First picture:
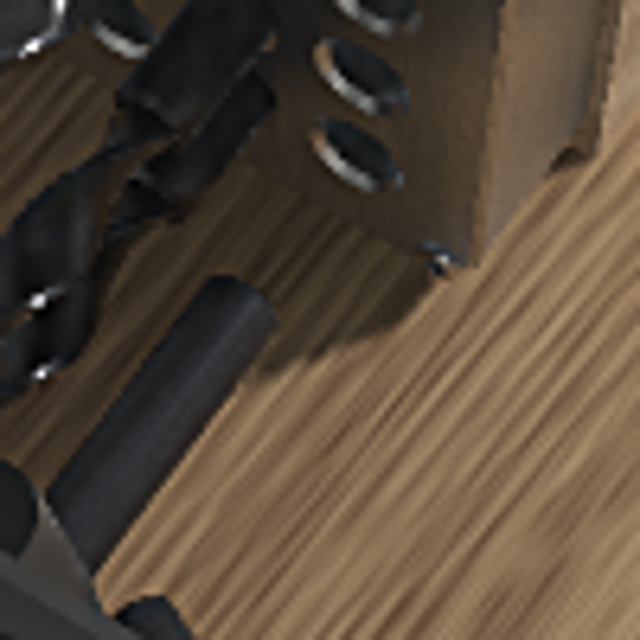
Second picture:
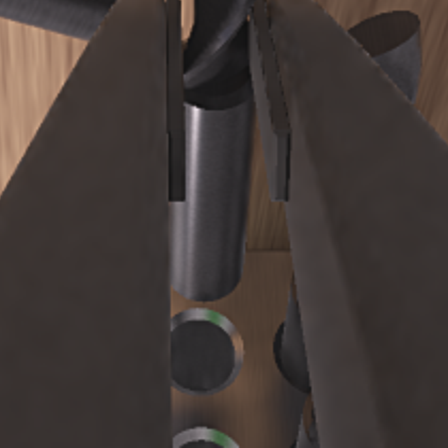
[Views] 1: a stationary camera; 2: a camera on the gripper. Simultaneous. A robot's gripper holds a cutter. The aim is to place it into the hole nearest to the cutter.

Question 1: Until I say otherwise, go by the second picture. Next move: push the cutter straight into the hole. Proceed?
Yes. It's lined up and straight, so guide it straight in.
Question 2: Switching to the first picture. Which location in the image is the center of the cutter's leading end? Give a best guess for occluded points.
[247, 300]
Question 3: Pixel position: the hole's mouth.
[356, 155]
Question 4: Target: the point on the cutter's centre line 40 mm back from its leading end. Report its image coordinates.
[81, 519]
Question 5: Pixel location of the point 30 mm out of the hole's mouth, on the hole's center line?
[237, 312]
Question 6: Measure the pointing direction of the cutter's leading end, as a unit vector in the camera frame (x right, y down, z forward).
[0.58, -0.70, 0.42]
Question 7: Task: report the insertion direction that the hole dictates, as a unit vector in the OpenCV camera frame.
[0.58, -0.70, 0.42]
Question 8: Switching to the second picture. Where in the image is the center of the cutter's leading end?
[203, 268]
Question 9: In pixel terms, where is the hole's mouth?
[199, 351]
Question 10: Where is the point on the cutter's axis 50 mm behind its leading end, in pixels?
[213, 65]
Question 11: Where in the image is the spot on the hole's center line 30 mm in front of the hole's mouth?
[203, 260]
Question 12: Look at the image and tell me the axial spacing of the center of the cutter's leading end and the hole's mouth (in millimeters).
27.6 mm
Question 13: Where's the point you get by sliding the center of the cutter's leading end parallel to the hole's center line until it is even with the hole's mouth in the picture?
[199, 350]
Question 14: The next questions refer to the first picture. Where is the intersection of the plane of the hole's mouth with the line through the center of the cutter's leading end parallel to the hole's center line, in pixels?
[356, 155]
